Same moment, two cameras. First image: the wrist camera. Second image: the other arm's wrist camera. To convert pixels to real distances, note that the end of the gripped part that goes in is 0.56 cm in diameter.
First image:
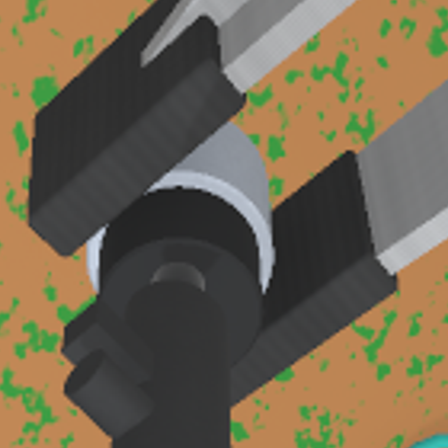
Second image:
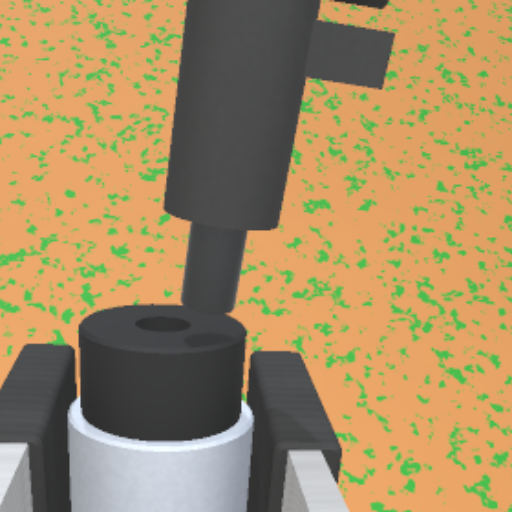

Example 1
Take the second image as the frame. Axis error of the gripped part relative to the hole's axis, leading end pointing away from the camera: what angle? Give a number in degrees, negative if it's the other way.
3
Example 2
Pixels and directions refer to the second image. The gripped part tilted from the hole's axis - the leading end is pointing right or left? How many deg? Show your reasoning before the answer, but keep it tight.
Leading end at (207, 305)
20 mm back along its center line: (240, 90)
If it were straight, that would be at (217, 88)
The difference has a component of 22.1 px right
At about 11.06 px/mm, that's 22.1 / 11.06 = 2.0 mm
Its back end leans asin(2.0 / 20) = 6° that way, so its leading end points left
=> Left, 6°
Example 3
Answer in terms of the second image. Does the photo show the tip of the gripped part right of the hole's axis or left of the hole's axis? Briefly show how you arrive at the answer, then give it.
Leading end at (207, 305), hole at (163, 324)
Gap along the axis ≈ 3.1 mm
Pushed straight in, it lands at (205, 335)
Its miss has a component of 43.0 px right
Scale that way ≈ 9.37 px/mm
Offset = 43.0 / 9.37 = 4.6 mm
=> Right
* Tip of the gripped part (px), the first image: (178, 286)
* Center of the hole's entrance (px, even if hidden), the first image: (179, 316)
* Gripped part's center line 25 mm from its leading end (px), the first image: (172, 423)
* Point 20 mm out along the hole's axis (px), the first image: (180, 439)
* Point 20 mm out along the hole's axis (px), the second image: (167, 122)
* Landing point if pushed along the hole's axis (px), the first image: (178, 268)
